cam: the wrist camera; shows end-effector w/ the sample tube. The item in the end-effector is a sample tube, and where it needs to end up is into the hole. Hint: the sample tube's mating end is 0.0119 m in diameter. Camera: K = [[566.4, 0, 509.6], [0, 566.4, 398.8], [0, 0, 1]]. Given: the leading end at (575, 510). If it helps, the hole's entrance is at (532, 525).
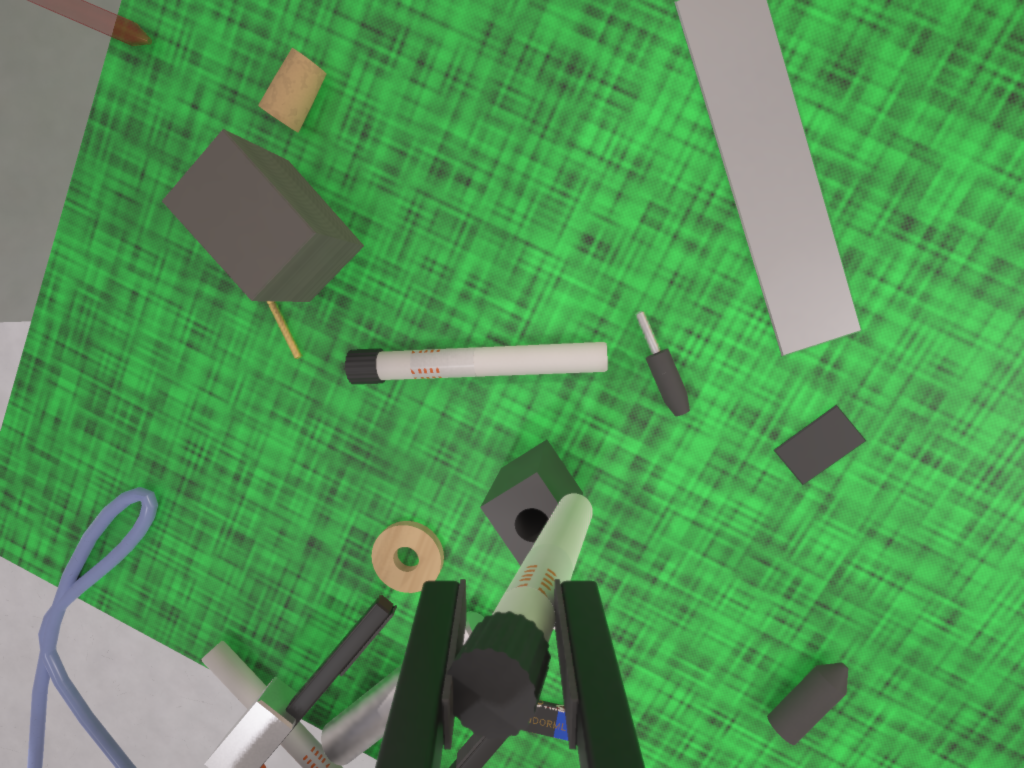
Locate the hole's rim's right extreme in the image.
(550, 528)
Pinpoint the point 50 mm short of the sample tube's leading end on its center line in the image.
(550, 563)
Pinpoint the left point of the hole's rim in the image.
(514, 522)
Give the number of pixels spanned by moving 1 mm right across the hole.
2.9
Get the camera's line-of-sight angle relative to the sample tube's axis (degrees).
17°
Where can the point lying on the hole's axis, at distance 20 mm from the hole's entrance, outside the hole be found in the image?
(526, 549)
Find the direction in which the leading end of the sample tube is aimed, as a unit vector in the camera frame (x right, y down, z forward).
[0.24, -0.08, 0.97]
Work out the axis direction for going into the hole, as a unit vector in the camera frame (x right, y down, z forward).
[0.13, -0.16, 0.98]
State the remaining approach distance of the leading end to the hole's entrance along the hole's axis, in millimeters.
2.2 mm
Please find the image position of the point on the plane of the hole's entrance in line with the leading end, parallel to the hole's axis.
(575, 507)
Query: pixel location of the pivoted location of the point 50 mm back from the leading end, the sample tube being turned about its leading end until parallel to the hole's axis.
(570, 580)
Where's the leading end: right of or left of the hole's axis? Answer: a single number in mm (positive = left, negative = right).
-13.5
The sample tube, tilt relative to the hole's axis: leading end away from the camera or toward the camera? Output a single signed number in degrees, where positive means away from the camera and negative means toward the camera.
4
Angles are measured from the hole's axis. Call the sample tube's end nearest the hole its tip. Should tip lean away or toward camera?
toward
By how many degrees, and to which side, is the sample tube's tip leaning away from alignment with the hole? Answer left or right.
7 degrees, right
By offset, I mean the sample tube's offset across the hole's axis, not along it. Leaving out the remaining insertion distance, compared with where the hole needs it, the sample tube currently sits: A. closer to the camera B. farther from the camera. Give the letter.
A
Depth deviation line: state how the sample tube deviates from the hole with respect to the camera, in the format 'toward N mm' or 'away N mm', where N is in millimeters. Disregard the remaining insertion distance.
toward 9.0 mm
